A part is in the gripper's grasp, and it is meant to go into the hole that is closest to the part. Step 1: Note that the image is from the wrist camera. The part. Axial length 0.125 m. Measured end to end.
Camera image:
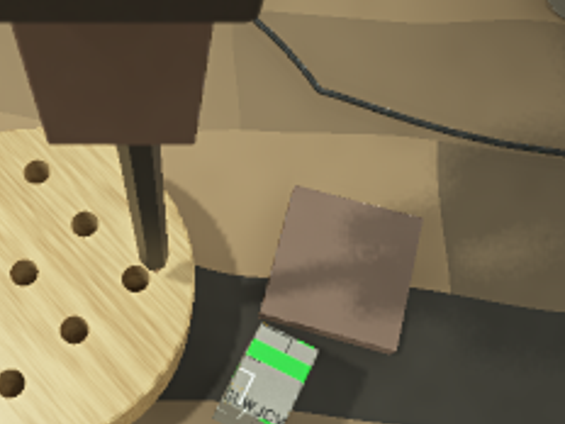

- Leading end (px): (156, 272)
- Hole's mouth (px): (135, 278)
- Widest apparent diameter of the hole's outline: 29 px
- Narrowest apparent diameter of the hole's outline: 27 px
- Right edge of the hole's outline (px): (149, 277)
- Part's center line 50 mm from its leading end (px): (146, 200)
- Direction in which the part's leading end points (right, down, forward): [0.06, 0.28, 0.96]
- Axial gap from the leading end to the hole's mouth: 5.1 mm
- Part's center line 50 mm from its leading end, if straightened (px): (154, 201)
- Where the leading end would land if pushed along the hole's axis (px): (156, 277)
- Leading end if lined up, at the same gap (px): (134, 273)
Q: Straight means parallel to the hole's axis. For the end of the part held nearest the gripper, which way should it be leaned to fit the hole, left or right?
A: right
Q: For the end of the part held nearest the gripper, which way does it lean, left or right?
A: left
